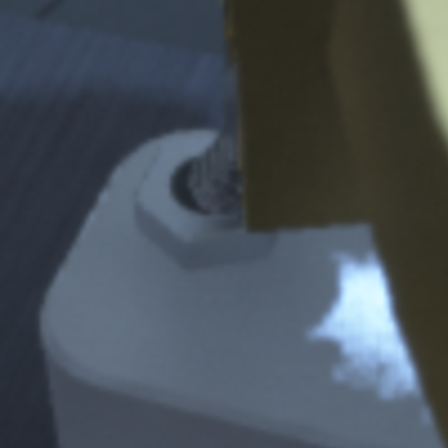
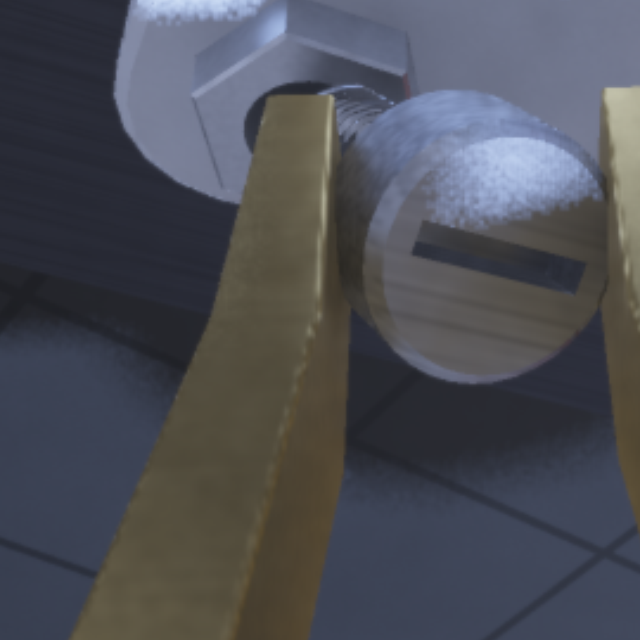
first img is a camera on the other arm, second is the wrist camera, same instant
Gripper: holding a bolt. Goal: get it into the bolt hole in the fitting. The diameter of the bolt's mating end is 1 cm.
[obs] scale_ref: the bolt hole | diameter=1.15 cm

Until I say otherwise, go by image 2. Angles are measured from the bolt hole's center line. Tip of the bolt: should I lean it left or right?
Right.
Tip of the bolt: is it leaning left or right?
Left.
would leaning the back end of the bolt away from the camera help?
yes
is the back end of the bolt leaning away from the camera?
no
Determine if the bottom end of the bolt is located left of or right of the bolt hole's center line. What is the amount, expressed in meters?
Right, 0.0028 m
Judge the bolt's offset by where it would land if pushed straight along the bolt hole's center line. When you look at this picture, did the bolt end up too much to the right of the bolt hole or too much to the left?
right
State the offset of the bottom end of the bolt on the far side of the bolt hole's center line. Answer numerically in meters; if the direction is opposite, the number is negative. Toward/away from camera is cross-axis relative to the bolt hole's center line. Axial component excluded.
-0.0018
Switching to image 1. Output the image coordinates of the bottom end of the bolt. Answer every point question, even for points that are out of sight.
(224, 185)
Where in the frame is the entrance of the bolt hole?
(212, 183)
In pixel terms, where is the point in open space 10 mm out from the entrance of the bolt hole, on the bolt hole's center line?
(208, 128)
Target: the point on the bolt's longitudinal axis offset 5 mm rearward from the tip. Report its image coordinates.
(238, 170)
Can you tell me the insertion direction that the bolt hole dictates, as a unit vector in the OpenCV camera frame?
[0.08, 0.72, 0.69]
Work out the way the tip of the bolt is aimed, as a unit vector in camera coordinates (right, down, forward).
[-0.31, 0.39, 0.87]
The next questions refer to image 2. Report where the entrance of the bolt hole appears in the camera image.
(311, 134)
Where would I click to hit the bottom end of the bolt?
(344, 139)
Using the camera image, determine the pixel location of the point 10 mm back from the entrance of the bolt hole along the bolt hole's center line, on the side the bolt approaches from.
(305, 211)
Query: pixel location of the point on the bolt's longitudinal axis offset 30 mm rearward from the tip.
(482, 244)
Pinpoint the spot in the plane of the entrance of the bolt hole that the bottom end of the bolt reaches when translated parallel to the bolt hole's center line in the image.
(345, 120)
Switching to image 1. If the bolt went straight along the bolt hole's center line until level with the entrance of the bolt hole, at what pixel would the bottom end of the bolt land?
(225, 199)
